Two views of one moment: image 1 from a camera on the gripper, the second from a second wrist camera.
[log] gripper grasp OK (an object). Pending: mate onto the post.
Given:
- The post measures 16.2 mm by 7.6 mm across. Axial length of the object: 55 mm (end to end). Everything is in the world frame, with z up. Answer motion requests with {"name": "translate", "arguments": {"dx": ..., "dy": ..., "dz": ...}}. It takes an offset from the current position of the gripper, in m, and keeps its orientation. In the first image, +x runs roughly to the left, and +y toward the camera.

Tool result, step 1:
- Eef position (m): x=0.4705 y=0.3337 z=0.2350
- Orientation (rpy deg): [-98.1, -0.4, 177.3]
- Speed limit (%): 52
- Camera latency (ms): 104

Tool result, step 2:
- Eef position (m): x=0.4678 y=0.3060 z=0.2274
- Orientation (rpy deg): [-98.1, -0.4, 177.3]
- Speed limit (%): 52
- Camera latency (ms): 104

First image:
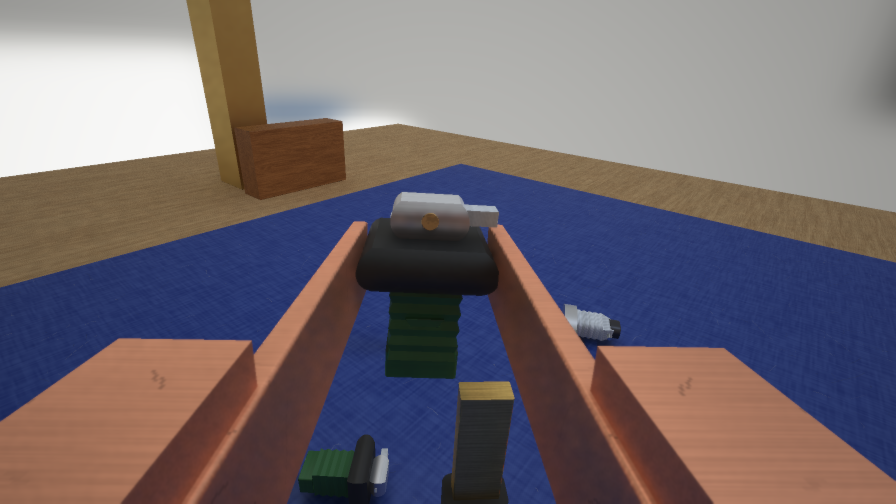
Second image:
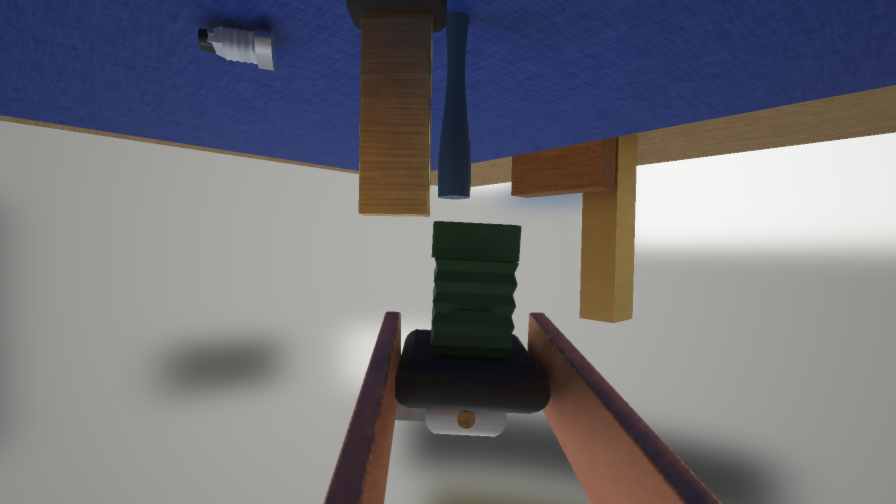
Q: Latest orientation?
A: [-98.1, -0.4, 177.3]

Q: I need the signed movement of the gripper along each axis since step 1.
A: x=-0.0027 y=-0.0277 z=-0.0076

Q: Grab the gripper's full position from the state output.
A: x=0.4678 y=0.3060 z=0.2274
